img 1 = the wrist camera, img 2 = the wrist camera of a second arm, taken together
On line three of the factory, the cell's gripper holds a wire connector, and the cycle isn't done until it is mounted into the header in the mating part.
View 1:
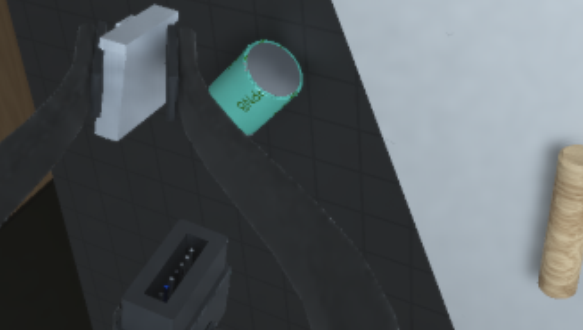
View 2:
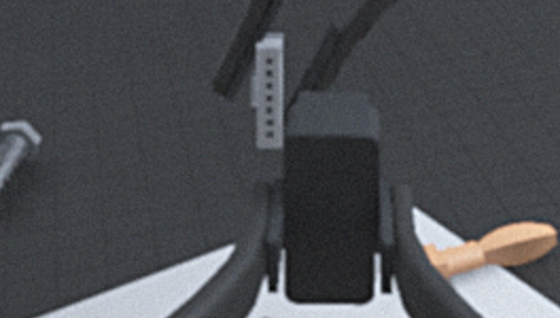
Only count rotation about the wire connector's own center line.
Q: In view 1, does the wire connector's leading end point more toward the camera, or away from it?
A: Away

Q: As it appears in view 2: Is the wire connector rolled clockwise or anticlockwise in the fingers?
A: Anticlockwise

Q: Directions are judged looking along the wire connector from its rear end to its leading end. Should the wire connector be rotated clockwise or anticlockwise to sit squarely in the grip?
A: Anticlockwise
